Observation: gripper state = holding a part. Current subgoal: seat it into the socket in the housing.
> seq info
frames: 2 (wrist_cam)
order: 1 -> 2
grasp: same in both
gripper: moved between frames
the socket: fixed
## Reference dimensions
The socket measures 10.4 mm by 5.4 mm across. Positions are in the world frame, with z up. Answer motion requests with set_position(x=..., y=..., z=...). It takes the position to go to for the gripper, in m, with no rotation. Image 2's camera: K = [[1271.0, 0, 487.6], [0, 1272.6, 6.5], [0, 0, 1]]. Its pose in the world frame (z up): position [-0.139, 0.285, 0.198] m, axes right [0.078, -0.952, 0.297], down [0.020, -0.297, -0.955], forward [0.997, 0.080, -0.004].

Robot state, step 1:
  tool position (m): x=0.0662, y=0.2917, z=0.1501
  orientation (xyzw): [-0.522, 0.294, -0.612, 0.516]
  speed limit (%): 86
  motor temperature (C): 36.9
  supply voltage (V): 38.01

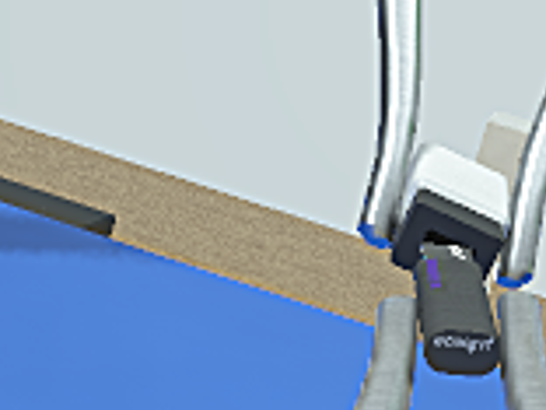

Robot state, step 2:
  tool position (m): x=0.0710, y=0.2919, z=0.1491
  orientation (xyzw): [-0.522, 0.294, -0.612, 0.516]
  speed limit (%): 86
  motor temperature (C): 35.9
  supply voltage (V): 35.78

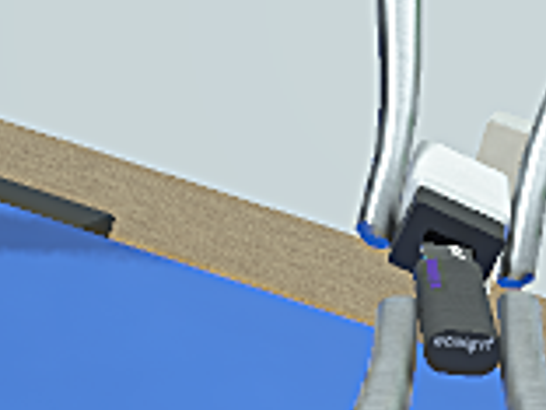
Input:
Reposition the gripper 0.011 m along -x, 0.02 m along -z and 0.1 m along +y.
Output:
set_position(x=0.0600, y=0.3919, z=0.1291)
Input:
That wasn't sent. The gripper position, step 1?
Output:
x=0.0662, y=0.2917, z=0.1501
